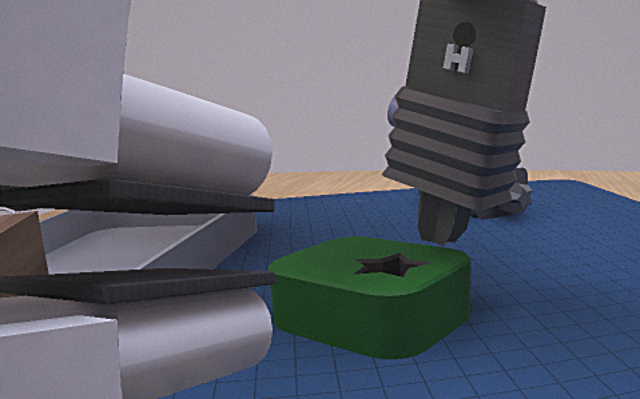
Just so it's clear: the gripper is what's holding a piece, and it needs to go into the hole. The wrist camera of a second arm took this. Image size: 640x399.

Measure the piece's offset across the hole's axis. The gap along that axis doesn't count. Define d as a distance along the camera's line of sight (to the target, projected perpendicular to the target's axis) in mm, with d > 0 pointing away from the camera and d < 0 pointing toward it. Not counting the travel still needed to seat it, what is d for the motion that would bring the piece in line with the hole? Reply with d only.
-15

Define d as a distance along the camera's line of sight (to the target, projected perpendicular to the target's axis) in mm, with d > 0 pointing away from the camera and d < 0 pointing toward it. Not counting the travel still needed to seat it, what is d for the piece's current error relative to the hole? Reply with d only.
15

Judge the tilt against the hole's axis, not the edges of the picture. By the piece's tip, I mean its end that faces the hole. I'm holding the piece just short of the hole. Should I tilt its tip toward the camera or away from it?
Toward the camera.

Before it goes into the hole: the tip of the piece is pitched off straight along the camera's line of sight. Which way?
Away from the lens

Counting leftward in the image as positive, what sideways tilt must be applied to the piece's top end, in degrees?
12°

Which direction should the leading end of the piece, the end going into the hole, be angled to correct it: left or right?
right

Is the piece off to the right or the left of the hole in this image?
The right

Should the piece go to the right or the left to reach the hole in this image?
The left
